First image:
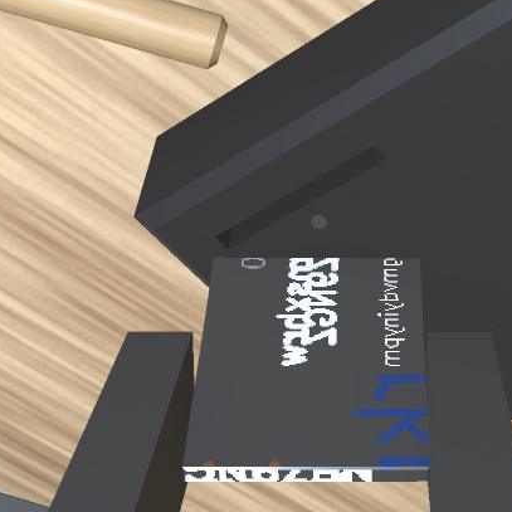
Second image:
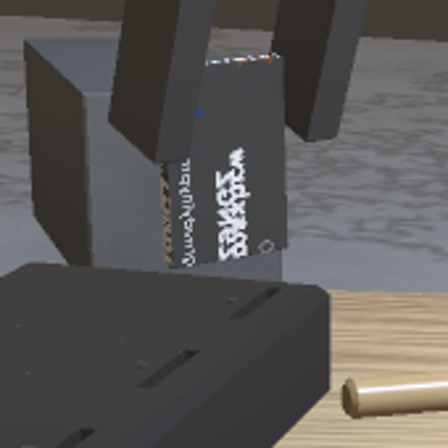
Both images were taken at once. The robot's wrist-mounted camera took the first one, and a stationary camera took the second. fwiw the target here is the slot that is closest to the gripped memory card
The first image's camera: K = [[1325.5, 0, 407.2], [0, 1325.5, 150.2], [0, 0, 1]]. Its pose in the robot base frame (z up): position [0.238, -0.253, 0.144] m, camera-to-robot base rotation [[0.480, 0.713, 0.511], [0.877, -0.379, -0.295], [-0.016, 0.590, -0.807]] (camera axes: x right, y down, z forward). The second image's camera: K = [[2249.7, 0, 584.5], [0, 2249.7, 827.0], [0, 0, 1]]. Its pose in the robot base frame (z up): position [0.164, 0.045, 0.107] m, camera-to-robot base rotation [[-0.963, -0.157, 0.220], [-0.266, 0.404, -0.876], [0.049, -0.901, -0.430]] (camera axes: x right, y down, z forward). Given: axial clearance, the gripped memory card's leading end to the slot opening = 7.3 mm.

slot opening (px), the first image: (298, 198)
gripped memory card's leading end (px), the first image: (317, 263)
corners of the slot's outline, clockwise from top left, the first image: (214, 236), (374, 144), (386, 159), (227, 249)
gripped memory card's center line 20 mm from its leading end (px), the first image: (311, 386)
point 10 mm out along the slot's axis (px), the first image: (291, 253)
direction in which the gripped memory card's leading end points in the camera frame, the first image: [-0.02, -0.58, 0.82]
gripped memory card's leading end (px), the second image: (228, 257)
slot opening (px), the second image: (255, 303)
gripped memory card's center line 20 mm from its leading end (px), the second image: (223, 136)
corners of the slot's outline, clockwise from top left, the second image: (227, 318), (267, 288), (281, 289), (242, 319)
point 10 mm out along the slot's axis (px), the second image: (254, 244)
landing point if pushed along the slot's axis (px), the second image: (228, 300)
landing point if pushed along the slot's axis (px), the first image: (321, 224)

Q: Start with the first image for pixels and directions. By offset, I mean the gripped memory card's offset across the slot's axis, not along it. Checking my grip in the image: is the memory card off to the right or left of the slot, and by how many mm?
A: Right, 3 mm

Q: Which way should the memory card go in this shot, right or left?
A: It should go left.

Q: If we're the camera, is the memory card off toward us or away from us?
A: away from us

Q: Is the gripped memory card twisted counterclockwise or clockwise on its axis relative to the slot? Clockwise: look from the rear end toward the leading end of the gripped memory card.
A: clockwise

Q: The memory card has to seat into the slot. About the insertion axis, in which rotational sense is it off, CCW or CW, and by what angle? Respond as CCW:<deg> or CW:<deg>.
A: CW:37

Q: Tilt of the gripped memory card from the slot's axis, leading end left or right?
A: left

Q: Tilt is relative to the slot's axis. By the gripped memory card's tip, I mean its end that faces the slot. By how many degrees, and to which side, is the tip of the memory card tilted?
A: 2° to the left
